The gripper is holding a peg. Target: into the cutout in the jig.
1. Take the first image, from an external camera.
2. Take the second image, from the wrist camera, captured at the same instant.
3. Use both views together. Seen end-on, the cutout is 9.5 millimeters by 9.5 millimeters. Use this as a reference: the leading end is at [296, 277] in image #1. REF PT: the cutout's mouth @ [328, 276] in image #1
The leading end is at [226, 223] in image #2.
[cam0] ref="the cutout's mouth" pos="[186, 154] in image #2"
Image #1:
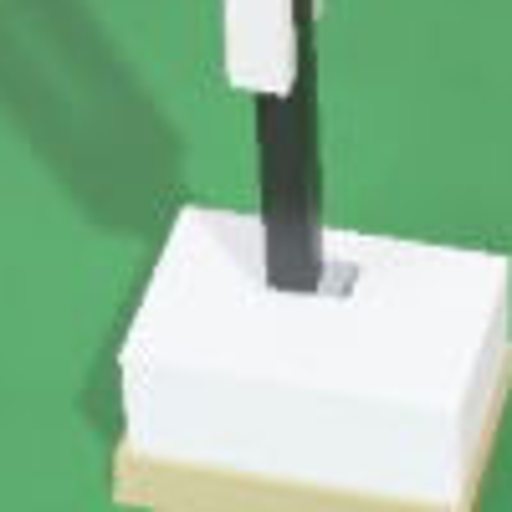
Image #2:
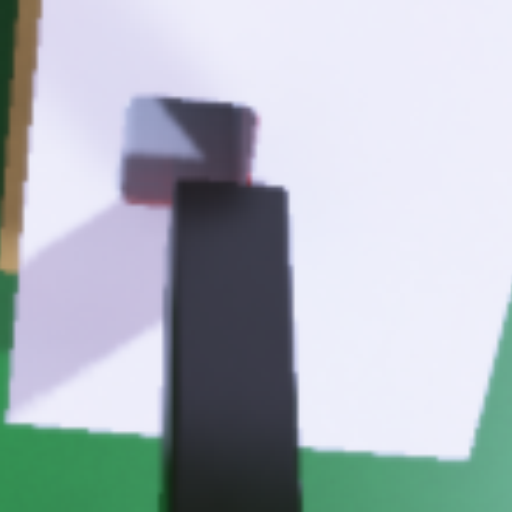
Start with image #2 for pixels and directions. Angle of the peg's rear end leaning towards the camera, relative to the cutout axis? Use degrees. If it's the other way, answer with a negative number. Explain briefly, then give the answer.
If it were straight, the peg would be seen about 38° from end-on
It's seen about 38° from end-on
Its rear end leans 38 - 38 = 0°
Answer: 0

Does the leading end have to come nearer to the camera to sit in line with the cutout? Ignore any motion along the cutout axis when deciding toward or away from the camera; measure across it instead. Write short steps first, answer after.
Image #2: leading end at [226, 223], cutout at [186, 154]
Image #1: leading end at [296, 277], cutout at [328, 276]
Let g be the gap along the axis, d the offset away from image #2's camera, and s the offset to the right in image #2
s ≈ 3.0 mm
In image #2 it looks 5.1 mm out along the axis: 0.59 g + 0.8 d - 0.01 s = 5.1
In image #1 it looks -5.4 mm across the axis (right is positive): -0.99 d - 0.17 s = -5.4
Solving: g = 2.0 mm, d = 4.9 mm
Answer: yes

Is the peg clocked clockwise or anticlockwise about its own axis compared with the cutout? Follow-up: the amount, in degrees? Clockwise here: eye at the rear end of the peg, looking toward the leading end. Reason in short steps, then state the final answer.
Across its leading end, its midline runs from [175, 219] to [276, 227]
Matched to the cutout, that would run from [175, 219] to [276, 228]
So it's rolled about 0°
Answer: 0°

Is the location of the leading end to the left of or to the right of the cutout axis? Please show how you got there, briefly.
Leading end at [226, 223], cutout at [186, 154]
Gap along the axis ≈ 1.9 mm
Pushed straight in, it lands at [225, 207]
Its miss has a component of 39.8 px to the right
Scale that way ≈ 13.4 px/mm
Offset = 39.8 / 13.4 = 3.0 mm
Answer: right
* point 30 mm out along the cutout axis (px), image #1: [322, 139]
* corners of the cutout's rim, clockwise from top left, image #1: [308, 253], [362, 262], [348, 300], [293, 291]
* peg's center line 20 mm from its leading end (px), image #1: [291, 187]
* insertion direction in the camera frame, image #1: [-0.02, 0.63, 0.77]
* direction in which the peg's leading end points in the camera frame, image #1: [-0.02, 0.64, 0.77]
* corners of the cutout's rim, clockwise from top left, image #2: [128, 96], [258, 108], [242, 211], [116, 199]
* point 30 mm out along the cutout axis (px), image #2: [183, 433]
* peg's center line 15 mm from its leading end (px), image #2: [227, 356]
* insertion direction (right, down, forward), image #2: [-0.01, -0.60, 0.80]
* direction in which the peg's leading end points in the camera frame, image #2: [-0.01, -0.60, 0.80]
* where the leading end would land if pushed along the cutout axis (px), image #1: [296, 286]

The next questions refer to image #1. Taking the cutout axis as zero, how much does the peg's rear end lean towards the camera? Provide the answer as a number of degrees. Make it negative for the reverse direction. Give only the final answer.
0

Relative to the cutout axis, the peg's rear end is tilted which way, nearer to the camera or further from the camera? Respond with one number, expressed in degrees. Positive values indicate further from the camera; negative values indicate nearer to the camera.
0
